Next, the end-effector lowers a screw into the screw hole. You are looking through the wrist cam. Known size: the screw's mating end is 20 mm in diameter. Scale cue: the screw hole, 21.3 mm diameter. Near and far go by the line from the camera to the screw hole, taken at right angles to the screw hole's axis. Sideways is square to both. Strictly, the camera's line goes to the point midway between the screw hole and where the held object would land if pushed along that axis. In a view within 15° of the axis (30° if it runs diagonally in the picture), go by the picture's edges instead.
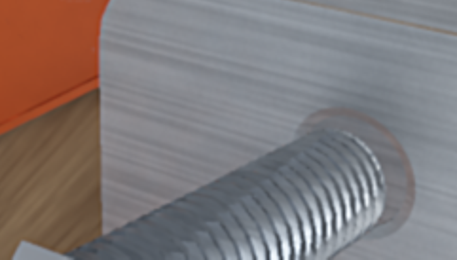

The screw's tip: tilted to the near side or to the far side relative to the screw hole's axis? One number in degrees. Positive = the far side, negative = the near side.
+4
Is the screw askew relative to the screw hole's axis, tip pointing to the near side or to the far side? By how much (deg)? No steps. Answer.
4 degrees to the far side
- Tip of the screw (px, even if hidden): [339, 181]
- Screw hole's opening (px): [350, 173]
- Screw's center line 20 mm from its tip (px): [278, 217]
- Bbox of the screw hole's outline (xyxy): [299, 118, 404, 229]
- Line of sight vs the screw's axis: 35 degrees
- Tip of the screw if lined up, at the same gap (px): [342, 182]
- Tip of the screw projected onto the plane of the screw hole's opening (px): [348, 172]
